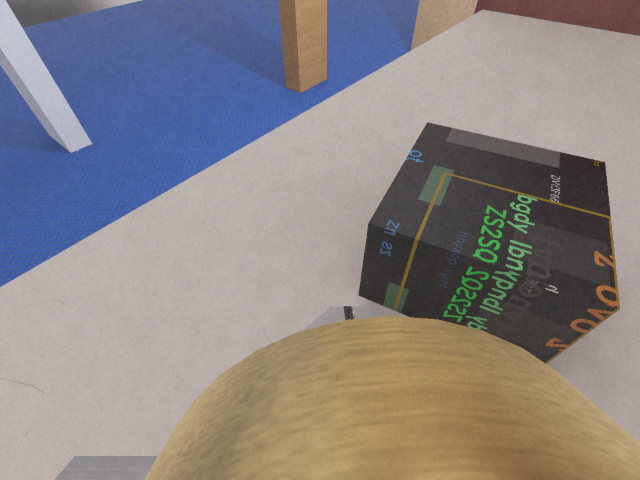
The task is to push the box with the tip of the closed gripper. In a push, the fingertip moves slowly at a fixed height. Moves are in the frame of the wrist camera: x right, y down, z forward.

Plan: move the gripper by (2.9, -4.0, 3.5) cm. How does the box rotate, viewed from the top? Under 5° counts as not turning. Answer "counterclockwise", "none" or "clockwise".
clockwise

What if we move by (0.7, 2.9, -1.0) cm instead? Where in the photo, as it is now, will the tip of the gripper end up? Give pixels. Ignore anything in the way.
(368, 398)

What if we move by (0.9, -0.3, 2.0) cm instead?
(361, 301)

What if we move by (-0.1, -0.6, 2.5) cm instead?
(341, 295)

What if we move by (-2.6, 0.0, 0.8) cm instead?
(287, 314)

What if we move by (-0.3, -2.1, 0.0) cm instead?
(339, 268)

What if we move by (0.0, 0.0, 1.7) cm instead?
(344, 310)

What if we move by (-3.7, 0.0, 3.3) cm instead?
(272, 303)
